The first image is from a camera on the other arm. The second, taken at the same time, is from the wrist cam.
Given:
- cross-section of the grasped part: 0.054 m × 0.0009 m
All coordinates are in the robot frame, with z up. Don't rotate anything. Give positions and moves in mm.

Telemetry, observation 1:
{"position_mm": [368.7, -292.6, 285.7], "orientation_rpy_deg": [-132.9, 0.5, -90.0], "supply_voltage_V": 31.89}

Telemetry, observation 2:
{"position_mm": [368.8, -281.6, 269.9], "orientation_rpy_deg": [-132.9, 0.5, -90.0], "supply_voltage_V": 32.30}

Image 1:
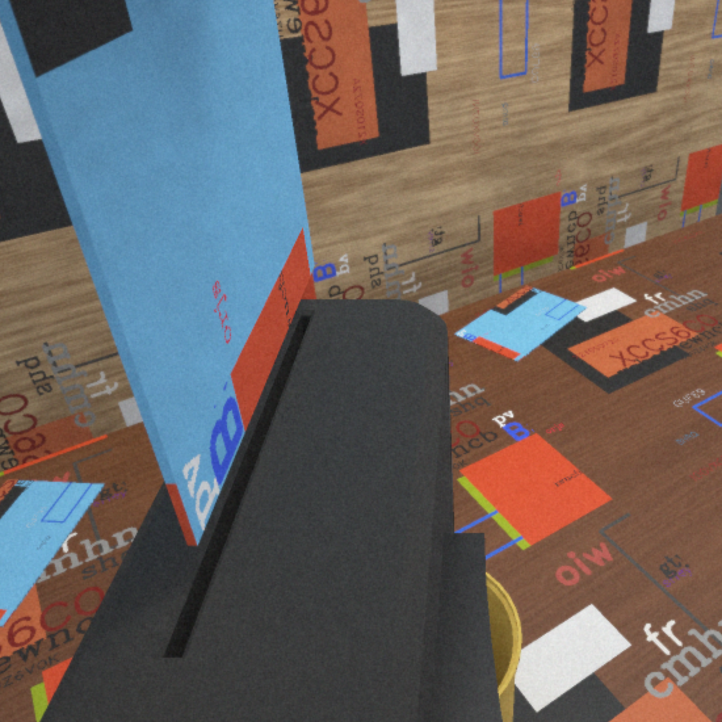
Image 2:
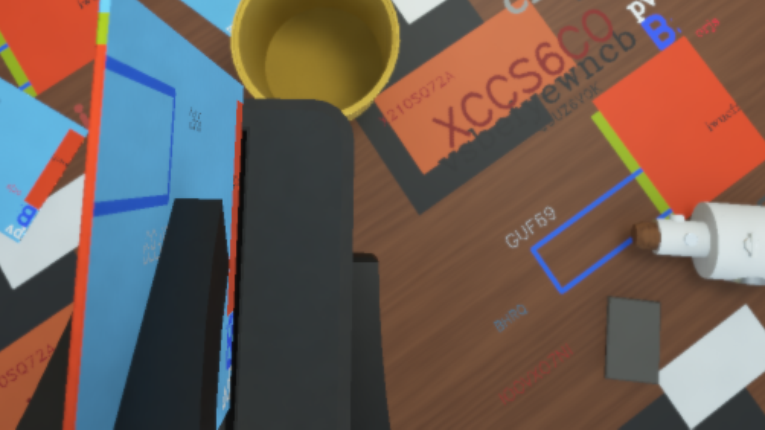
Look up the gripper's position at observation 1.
[368.7, -292.6, 285.7]
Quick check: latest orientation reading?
[-132.9, 0.5, -90.0]
